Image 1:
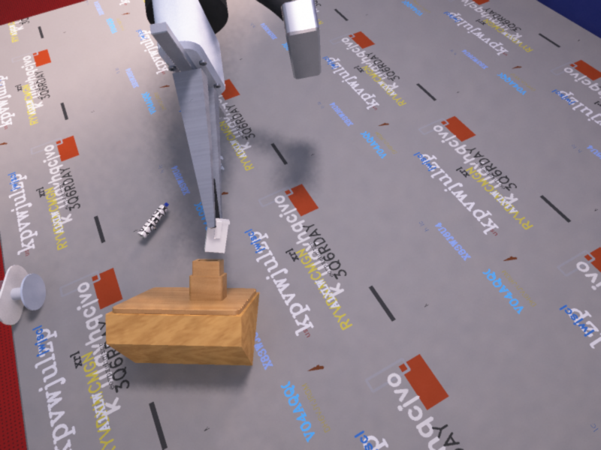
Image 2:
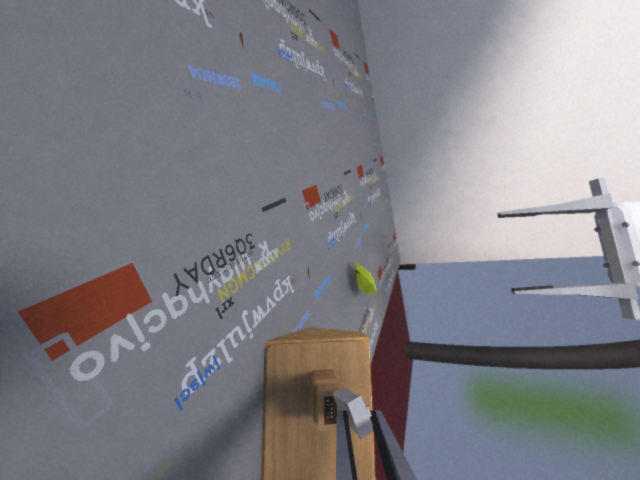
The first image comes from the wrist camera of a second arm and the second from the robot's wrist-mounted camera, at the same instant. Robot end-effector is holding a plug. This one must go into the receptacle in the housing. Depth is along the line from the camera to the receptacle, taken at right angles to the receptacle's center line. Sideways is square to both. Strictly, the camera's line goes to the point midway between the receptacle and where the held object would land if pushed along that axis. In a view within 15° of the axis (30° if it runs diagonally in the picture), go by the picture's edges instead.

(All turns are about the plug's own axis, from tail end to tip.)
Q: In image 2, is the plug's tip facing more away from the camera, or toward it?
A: away
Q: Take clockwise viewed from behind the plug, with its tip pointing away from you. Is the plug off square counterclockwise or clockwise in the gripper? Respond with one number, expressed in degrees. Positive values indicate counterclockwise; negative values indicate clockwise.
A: 23
